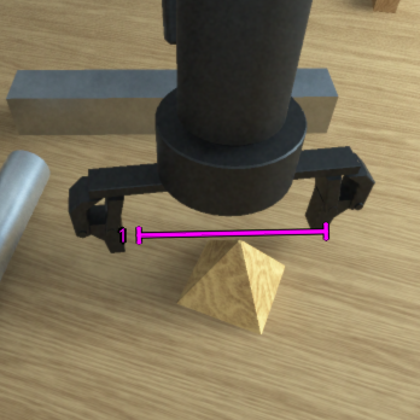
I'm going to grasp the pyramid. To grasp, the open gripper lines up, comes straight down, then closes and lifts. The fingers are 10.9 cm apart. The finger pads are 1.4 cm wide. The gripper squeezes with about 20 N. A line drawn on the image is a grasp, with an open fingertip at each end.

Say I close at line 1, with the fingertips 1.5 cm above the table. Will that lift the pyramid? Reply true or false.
false
